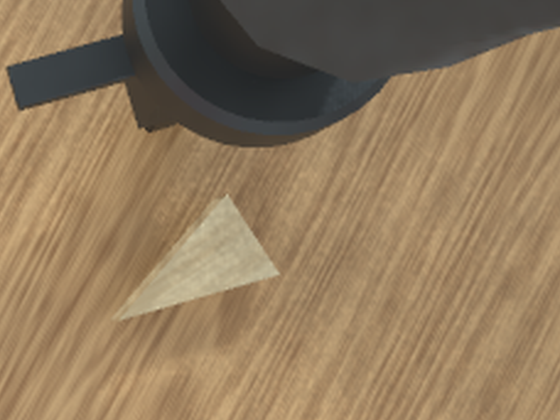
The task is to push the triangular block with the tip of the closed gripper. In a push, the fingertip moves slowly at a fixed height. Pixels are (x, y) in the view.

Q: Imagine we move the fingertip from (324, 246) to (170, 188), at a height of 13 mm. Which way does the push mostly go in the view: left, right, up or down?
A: left

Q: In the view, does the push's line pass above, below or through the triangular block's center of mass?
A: Above it

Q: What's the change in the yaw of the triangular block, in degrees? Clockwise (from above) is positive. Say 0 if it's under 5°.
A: -33
